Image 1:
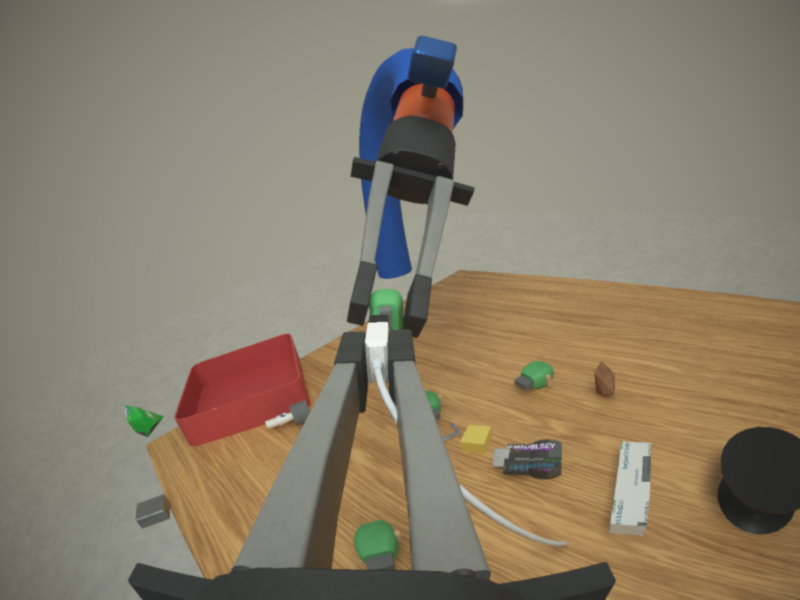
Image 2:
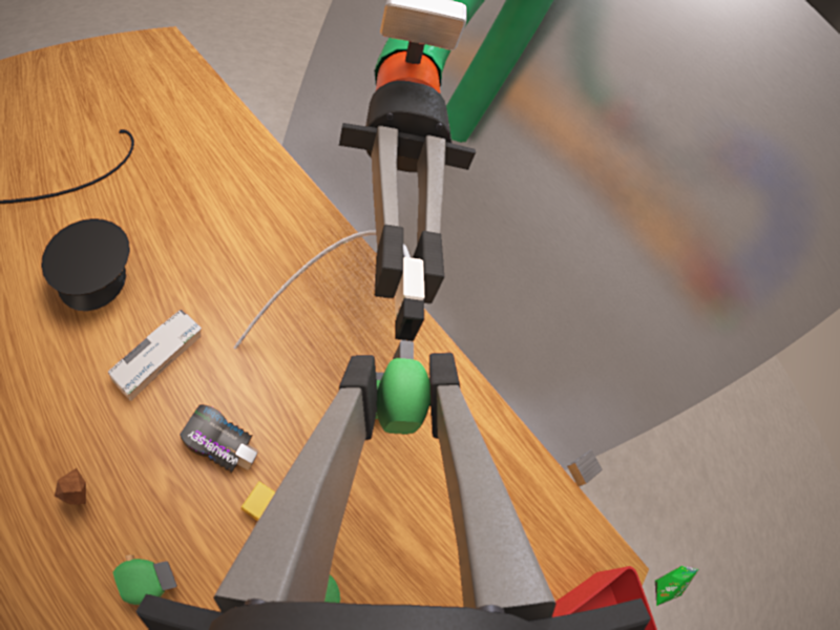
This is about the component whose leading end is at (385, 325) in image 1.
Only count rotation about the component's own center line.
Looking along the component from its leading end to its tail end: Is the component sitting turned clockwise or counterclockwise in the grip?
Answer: Counterclockwise

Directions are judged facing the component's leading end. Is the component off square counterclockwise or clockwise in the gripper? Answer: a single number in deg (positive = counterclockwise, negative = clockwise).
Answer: 16
